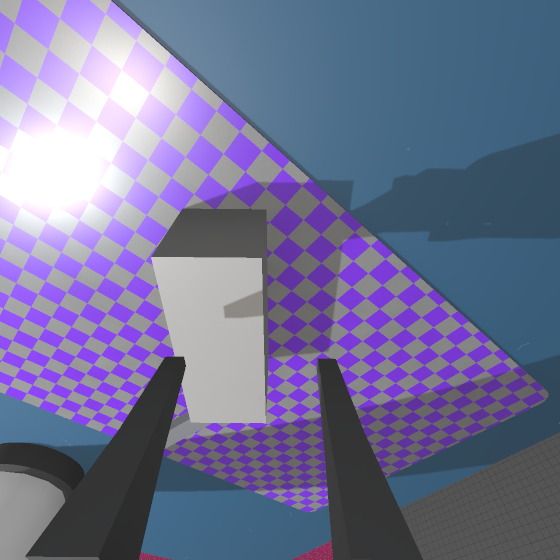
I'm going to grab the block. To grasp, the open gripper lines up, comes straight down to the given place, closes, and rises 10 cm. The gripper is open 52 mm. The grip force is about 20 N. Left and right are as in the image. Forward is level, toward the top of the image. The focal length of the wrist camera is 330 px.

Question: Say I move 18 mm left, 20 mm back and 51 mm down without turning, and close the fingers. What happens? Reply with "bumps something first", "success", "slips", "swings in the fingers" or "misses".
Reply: success
